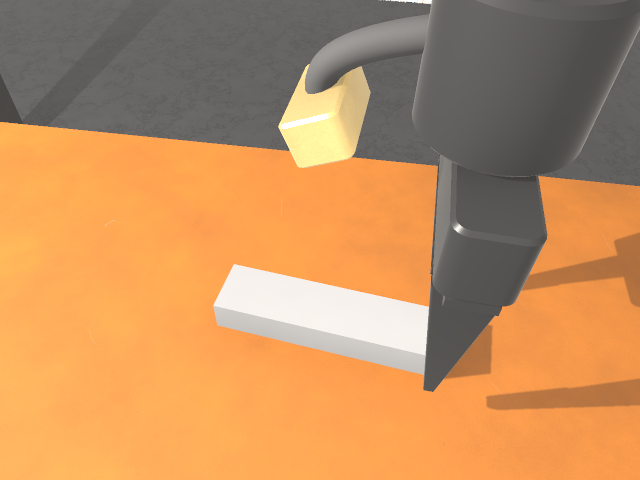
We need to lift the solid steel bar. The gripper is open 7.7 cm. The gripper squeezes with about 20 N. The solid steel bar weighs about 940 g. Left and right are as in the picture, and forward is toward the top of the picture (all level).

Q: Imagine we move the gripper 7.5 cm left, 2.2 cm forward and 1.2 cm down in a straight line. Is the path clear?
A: Yes
